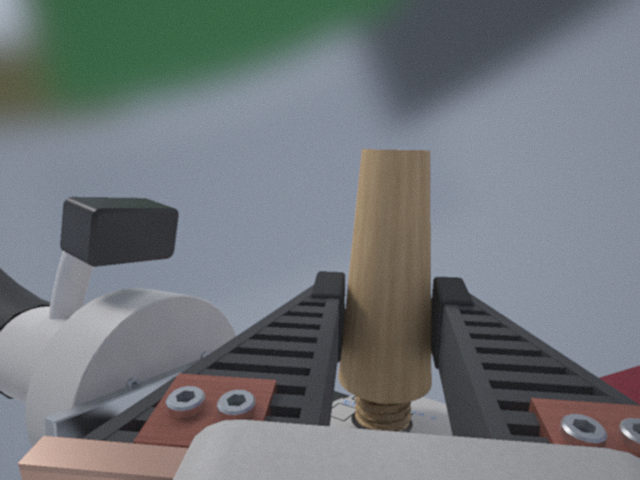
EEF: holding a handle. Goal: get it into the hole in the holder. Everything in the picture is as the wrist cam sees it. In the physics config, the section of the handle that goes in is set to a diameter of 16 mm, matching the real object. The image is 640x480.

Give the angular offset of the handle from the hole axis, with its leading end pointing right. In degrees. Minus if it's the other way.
0
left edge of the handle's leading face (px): (356, 414)
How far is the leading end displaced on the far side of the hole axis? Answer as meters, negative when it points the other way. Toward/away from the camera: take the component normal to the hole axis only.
0.0004
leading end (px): (382, 417)
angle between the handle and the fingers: 98°
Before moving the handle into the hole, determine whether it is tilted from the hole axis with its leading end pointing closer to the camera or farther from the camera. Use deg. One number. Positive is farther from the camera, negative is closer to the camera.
5
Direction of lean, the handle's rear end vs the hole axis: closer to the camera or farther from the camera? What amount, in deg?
closer, 5°
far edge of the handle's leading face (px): (383, 404)
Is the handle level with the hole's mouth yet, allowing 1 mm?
yes
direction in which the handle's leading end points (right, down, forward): [-0.02, 0.98, 0.19]
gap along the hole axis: 0.0007 m
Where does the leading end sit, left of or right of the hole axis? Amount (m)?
right, 0.0001 m
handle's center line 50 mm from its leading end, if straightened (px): (390, 242)
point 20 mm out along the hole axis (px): (385, 352)
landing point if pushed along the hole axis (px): (382, 419)
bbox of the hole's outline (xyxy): [351, 406, 413, 436]
